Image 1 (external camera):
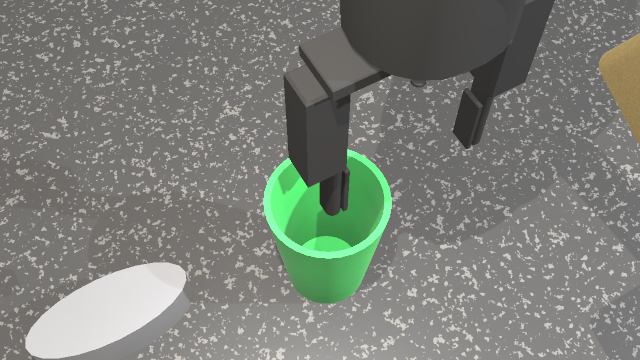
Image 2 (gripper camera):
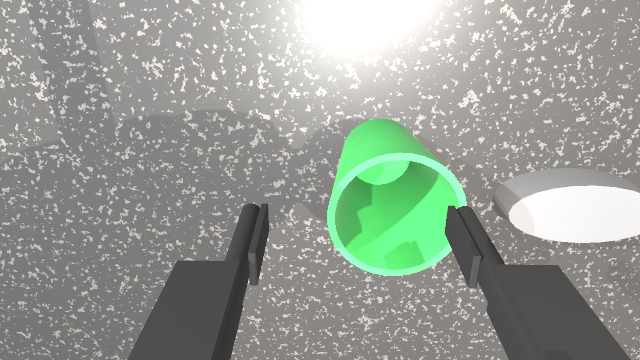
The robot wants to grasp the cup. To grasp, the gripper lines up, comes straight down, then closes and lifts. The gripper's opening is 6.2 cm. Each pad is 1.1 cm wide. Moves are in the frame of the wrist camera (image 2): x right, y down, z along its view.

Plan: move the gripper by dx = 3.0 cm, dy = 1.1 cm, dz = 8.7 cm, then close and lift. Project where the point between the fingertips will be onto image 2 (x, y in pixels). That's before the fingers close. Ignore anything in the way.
[400, 226]

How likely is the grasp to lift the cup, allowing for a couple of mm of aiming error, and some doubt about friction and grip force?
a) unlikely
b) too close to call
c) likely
a

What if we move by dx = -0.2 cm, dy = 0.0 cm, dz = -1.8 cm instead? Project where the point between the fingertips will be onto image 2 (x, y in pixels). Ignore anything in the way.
[356, 222]

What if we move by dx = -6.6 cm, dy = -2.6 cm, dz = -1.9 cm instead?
[149, 139]

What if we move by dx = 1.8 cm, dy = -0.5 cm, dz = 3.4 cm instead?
[393, 200]

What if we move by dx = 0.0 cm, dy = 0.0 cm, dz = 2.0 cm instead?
[353, 214]
